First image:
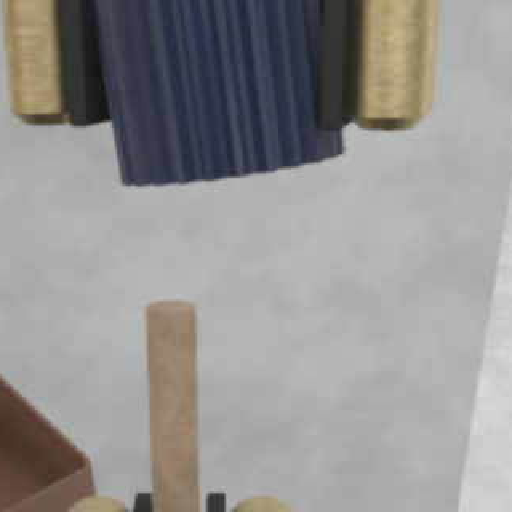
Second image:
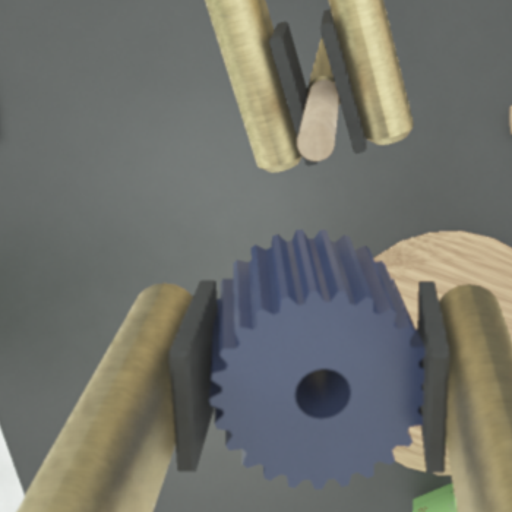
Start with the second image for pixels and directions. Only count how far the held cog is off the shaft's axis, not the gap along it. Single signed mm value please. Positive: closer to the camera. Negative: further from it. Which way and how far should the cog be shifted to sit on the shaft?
24
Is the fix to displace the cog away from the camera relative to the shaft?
No
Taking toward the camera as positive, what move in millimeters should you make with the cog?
24 mm
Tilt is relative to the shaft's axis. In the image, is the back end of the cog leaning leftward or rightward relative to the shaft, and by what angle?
Rightward, 7.5°
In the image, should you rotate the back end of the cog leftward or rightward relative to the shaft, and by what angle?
Leftward, 7.5°
